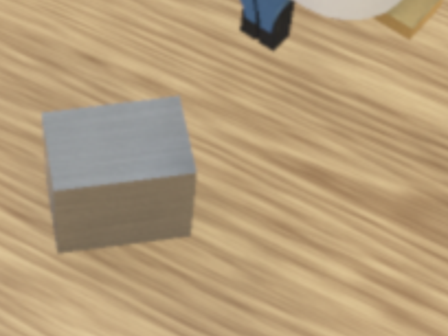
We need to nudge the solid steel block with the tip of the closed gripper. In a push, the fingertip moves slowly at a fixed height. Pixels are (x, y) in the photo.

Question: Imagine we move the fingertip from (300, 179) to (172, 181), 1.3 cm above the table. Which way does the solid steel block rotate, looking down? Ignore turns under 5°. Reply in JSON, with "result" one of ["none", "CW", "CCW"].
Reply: {"result": "none"}
